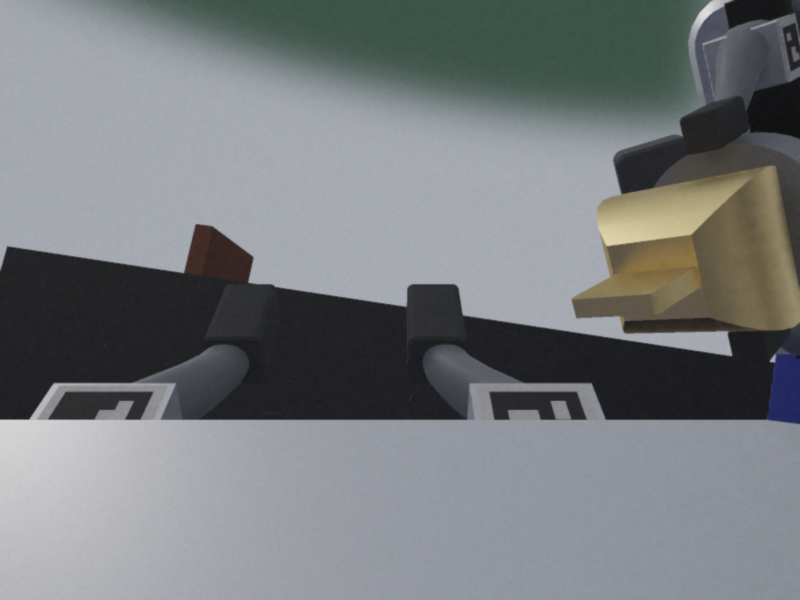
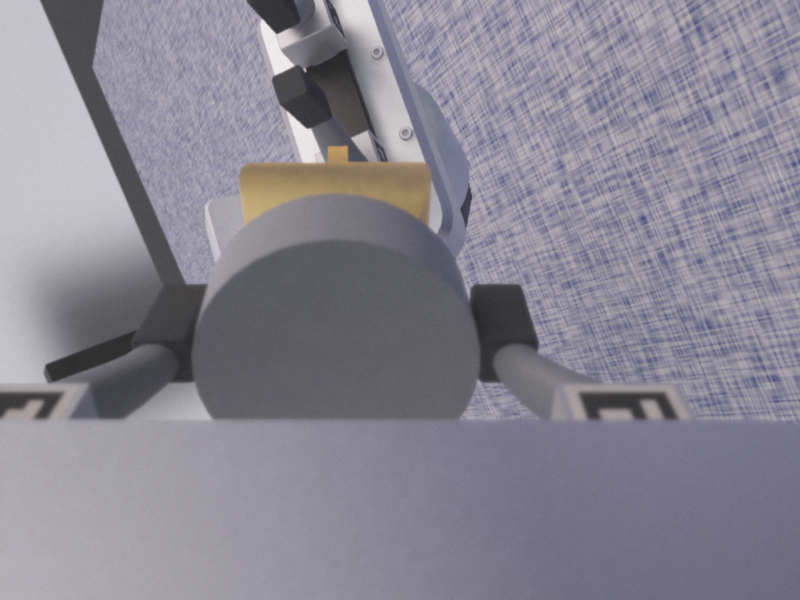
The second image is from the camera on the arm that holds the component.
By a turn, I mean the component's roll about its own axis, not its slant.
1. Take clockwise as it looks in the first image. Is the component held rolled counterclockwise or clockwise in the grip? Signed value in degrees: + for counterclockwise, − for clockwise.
1
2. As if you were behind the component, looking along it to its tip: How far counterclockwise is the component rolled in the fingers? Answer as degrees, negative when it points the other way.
-1
